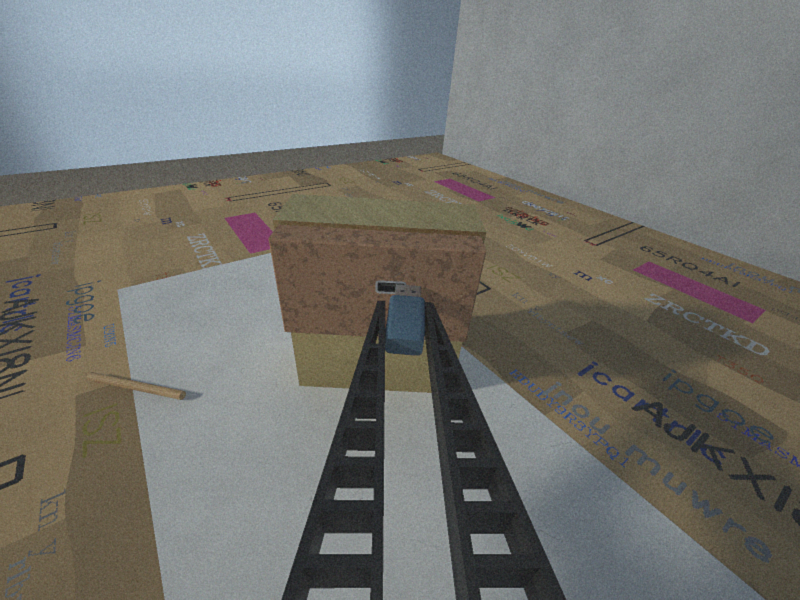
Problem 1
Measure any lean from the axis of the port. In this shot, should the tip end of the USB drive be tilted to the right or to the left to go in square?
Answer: It should be tilted to the left.
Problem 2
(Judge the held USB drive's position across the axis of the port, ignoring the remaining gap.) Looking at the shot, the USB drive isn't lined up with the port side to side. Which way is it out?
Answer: Right
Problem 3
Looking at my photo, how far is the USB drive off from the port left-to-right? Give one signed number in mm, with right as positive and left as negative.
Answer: +8.4 mm
